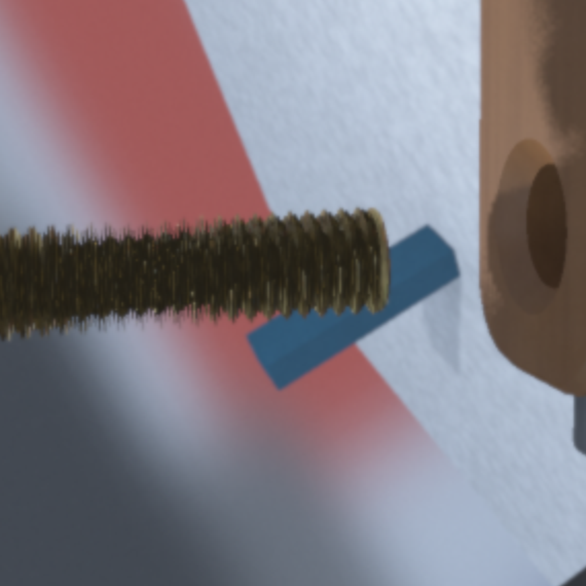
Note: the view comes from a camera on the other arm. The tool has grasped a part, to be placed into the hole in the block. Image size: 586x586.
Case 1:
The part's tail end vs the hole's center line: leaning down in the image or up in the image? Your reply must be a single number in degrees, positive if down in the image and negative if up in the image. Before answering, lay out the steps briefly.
Leading end at [379, 259]
20 mm back along its center line: [99, 277]
If it were straight, that would be at [98, 267]
The difference has a component of 10.6 px down in the image
At about 14.54 px/mm, that's 10.6 / 14.54 = 0.7 mm
Its tail end leans asin(0.7 / 20) = 2° that way, so its leading end points up in the image
=> 2

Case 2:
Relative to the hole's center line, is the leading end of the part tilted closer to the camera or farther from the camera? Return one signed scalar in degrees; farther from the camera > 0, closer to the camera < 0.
-3

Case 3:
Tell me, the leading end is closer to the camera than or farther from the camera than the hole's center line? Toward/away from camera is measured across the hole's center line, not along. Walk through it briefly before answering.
Leading end at [379, 259], hole at [528, 226]
Gap along the axis ≈ 8.0 mm
Pushed straight in, it lands at [480, 256]
Its miss has a component of 48.9 px farther from the camera
Scale that way ≈ 5.29 px/mm
Offset = 48.9 / 5.29 = 9.2 mm
=> Farther

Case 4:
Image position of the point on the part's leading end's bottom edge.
[382, 311]

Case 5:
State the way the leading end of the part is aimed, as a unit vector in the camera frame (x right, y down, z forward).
[0.97, -0.04, 0.23]

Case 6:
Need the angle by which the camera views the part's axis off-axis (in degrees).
77°

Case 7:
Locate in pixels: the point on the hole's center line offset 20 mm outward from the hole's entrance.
[233, 232]
